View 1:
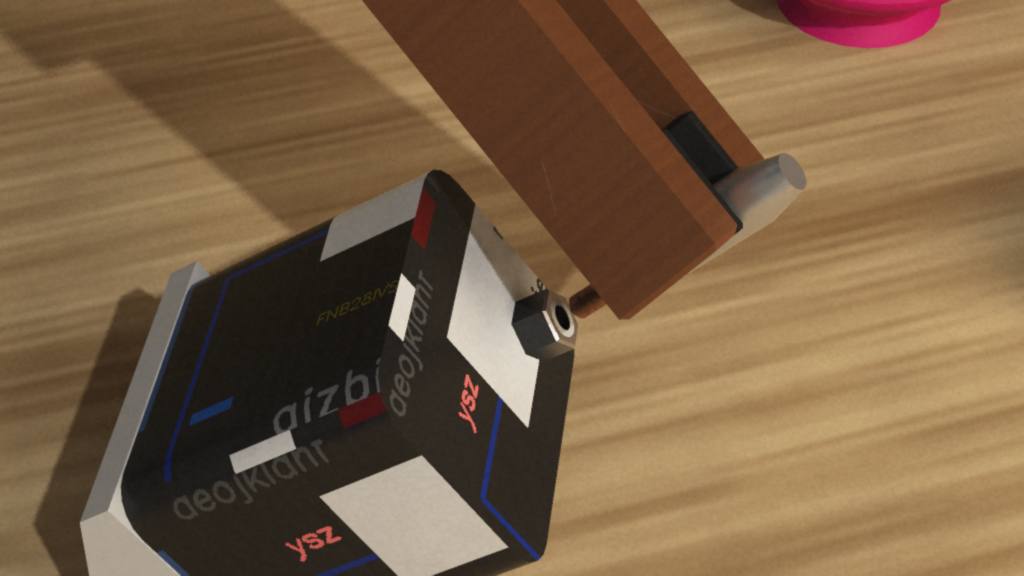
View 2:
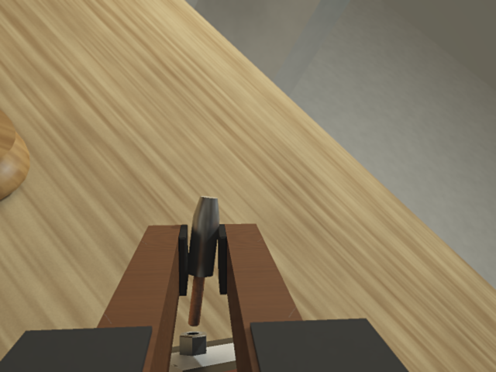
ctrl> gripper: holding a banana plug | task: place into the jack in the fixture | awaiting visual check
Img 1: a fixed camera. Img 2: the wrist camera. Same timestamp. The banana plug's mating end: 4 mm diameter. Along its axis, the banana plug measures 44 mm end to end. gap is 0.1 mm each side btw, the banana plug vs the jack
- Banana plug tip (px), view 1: (575,308)
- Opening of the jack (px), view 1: (562,317)
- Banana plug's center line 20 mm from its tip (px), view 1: (669,249)
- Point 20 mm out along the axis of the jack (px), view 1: (671,271)
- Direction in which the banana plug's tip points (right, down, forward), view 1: [-0.69, 0.45, 0.57]
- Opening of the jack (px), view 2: (193,333)
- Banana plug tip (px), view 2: (193,325)
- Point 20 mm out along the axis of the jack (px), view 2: (192,274)
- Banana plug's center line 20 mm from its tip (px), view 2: (200,267)
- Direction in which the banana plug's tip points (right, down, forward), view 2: [-0.12, 0.99, 0.04]
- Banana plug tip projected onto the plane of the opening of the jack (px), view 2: (193,333)
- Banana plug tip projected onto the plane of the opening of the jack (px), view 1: (560,315)

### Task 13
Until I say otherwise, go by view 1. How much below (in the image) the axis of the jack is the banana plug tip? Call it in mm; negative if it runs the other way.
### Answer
-0.5

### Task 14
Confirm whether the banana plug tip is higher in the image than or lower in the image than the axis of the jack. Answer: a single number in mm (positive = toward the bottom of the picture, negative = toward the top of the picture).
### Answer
-0.5

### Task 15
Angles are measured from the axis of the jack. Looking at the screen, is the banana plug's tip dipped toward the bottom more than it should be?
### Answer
Yes

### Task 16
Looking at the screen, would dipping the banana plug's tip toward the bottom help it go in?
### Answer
No

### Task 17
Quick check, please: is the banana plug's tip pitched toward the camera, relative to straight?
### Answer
No

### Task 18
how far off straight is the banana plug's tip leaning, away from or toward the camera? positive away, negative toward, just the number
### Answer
+8°
